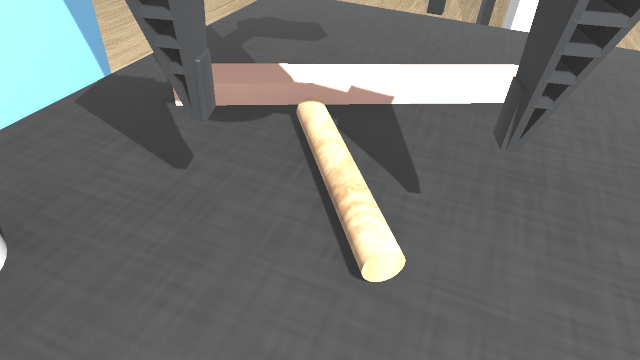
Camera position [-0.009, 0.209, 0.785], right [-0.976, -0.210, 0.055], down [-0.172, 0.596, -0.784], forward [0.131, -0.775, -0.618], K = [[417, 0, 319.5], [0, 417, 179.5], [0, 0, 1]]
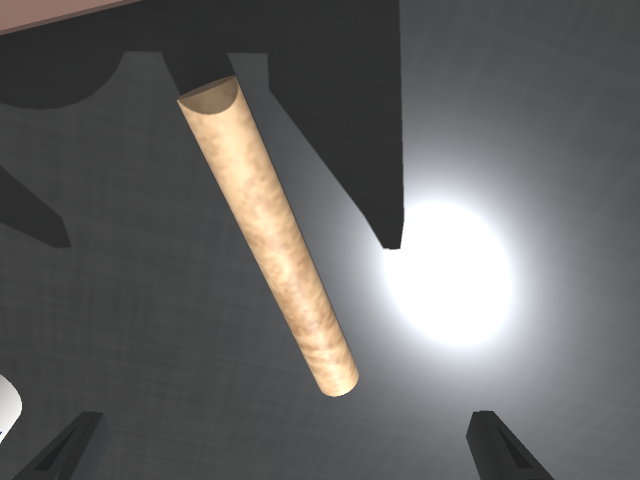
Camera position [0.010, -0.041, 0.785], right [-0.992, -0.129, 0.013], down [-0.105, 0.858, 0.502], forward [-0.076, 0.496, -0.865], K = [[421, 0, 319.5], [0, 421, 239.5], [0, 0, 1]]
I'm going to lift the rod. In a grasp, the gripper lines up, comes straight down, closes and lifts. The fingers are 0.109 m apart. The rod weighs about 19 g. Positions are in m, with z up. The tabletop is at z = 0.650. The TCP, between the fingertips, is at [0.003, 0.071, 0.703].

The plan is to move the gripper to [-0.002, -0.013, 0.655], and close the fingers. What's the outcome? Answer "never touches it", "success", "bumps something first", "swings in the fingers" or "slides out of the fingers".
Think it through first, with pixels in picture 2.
Open fingertips: [158, 107] and [517, 111]
Their height above the table: 0.005 m
Way in: clear.
The fingers overlap it by 0.013 m from their tips.
Width at the pads: 0.018 m
Once gripped, the pads press on it about 5° from head-on.
Weight: about 19 g
Center of mass: [285, 262], 0.056 m horizontally from the middle of where it's gripped
The pads can hold that.
Answer: success

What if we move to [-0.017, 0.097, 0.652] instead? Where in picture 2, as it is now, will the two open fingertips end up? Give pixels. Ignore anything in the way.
[211, 363] and [457, 363]
